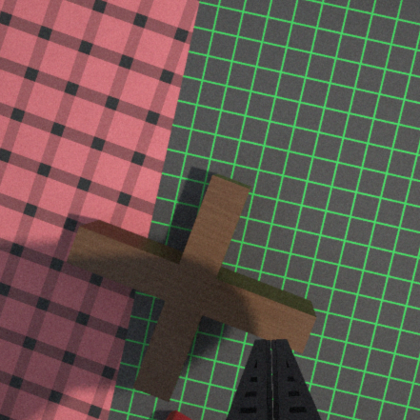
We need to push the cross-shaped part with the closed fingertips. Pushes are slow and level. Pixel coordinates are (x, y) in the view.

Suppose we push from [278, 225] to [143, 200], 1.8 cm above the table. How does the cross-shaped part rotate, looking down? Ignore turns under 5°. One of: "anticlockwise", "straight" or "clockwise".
anticlockwise
